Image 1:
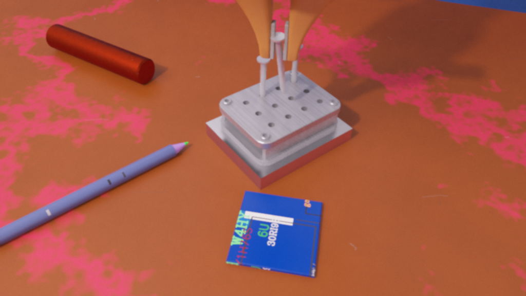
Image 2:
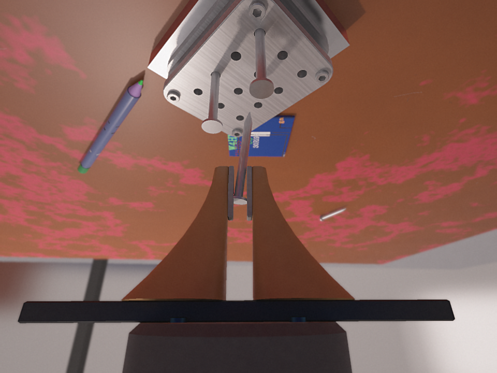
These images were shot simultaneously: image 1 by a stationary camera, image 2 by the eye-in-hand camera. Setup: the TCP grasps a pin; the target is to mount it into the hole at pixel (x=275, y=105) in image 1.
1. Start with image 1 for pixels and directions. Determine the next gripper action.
Swing the pin's rear end 7 degrees to the right and 5 degrees further from the camera, pivoting on its leading end. Move the pin 4.9 mm to the left and 2.1 mm further from the camera. Then guide it straight in.
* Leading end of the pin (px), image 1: [283, 94]
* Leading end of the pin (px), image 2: [249, 112]
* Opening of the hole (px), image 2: [238, 91]
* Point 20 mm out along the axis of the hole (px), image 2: [237, 127]
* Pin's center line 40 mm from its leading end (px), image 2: [238, 199]
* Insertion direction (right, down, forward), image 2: [0.00, -0.90, 0.44]
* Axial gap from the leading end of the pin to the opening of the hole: 10.7 mm
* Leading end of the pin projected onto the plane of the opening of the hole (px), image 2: [249, 93]
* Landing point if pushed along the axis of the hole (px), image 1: [282, 108]
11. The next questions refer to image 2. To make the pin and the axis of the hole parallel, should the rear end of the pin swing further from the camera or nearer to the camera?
Nearer
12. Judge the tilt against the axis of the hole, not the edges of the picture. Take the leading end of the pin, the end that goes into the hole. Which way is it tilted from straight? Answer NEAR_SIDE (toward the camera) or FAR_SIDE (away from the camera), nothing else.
NEAR_SIDE
